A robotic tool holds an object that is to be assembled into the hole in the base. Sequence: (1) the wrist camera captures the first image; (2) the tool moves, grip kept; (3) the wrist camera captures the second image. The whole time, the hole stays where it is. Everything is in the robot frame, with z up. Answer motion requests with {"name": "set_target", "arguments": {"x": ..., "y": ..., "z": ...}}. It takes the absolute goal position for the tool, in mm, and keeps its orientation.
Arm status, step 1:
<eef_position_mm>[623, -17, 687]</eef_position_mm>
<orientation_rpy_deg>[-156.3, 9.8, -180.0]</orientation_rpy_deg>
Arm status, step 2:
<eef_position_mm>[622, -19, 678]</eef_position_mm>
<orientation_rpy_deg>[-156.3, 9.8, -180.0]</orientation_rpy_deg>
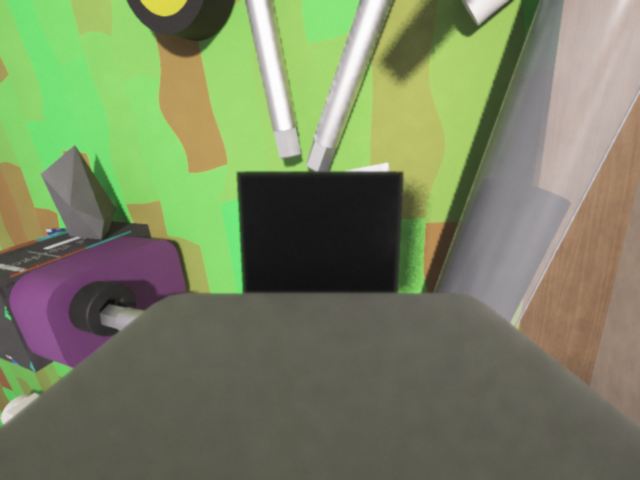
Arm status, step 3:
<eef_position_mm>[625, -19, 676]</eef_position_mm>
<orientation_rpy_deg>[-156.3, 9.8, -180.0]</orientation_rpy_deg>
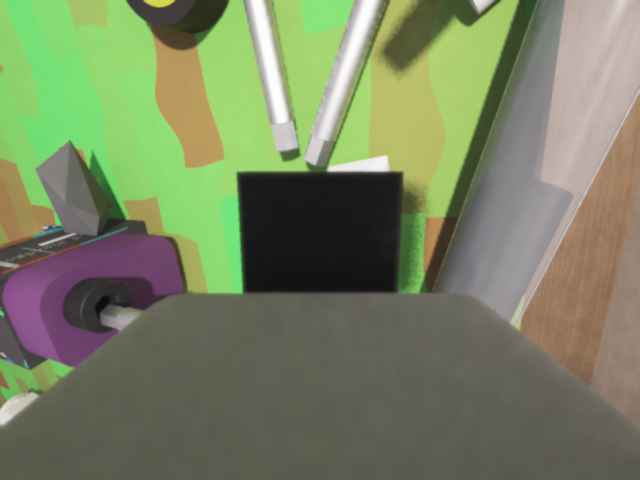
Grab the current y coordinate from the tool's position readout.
-19
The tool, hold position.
{"name": "set_target", "arguments": {"x": 625, "y": -19, "z": 676}}
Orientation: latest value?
[-156.3, 9.8, -180.0]
